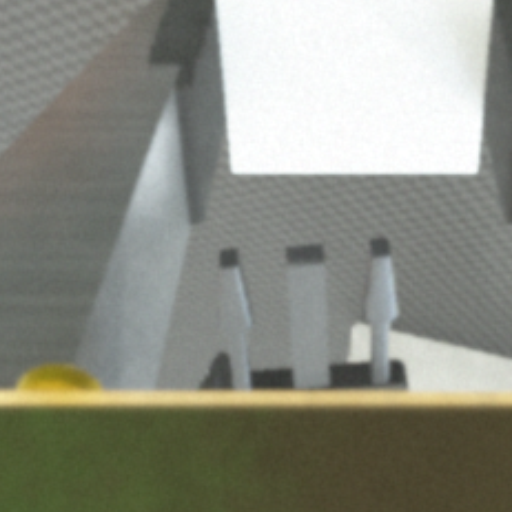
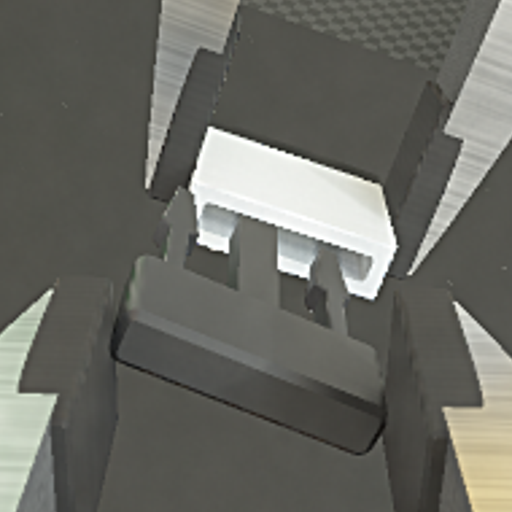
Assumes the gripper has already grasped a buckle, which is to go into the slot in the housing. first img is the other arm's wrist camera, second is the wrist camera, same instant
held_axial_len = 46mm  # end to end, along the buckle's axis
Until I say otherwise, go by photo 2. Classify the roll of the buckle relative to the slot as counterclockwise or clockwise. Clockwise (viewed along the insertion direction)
Clockwise
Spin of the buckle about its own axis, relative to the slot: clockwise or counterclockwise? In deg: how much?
Clockwise, 5.2°
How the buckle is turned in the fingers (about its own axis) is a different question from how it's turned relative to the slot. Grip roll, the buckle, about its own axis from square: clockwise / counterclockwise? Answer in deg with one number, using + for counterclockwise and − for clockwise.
-22.8
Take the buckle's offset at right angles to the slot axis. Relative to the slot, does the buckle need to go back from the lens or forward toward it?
Back from the lens, 7.9 mm.
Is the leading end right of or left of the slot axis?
Left
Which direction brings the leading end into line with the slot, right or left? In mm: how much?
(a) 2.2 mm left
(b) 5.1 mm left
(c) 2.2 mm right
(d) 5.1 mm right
d
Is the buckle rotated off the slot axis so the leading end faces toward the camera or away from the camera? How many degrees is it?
Toward, 0.1°
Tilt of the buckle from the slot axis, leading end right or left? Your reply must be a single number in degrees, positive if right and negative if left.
-0.4
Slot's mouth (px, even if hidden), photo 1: (354, 151)
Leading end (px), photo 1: (305, 252)
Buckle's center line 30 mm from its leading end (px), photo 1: (311, 380)
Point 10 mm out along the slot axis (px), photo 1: (354, 201)
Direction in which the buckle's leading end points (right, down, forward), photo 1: [-0.01, -0.85, -0.53]
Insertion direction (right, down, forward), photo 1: [0.00, -0.85, -0.53]
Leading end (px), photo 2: (253, 233)
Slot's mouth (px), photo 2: (286, 243)
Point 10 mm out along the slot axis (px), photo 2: (287, 267)
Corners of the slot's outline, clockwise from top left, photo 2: (205, 201), (375, 257), (364, 283), (195, 228)
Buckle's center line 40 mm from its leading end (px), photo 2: (251, 362)
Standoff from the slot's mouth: 15.2 mm
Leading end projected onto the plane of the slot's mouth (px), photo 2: (254, 197)
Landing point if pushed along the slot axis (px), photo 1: (302, 175)
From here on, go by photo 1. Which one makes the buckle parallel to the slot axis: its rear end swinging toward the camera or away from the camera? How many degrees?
0.0°
